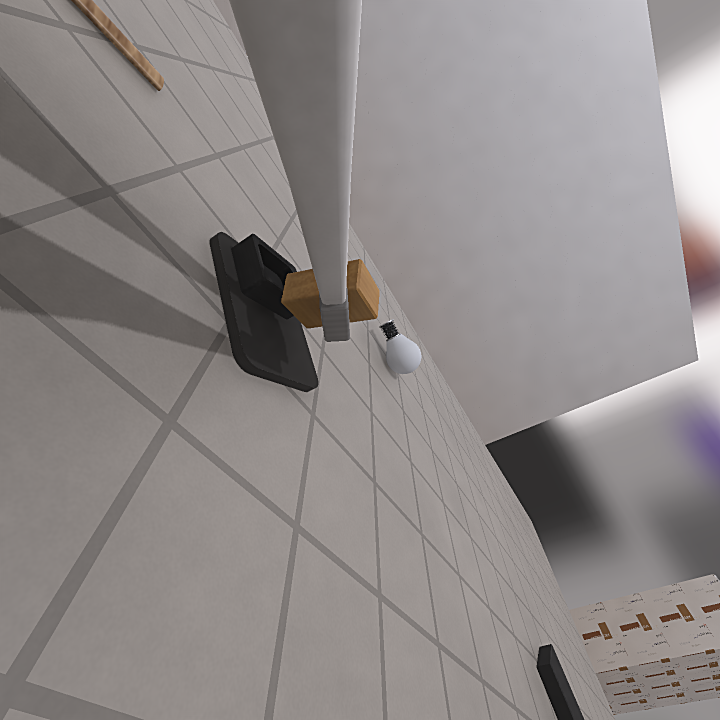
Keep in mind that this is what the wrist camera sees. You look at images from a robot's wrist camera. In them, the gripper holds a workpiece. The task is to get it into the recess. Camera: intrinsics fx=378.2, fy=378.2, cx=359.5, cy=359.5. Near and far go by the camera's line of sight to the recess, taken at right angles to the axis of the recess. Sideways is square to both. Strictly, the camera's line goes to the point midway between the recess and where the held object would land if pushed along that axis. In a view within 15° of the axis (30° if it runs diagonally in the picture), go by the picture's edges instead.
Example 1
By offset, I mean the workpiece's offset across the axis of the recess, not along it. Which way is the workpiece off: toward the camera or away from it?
Toward the camera, 13.8 mm.
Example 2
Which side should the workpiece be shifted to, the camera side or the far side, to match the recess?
The far side, 13.8 mm.
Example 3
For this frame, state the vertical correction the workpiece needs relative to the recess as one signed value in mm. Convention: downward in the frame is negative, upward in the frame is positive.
+10.9 mm
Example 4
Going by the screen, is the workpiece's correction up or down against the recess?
The correction is up on the screen.
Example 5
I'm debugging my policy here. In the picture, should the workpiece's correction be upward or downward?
Upward
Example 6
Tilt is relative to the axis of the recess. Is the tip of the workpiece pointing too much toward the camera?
No
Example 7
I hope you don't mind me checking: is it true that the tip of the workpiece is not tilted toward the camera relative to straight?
Yes
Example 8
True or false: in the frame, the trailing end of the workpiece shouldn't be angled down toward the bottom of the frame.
True
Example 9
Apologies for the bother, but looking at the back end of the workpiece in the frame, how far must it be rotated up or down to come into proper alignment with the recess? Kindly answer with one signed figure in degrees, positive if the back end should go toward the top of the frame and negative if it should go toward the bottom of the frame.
+17°
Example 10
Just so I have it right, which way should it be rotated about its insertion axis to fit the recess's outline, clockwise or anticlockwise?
Anticlockwise
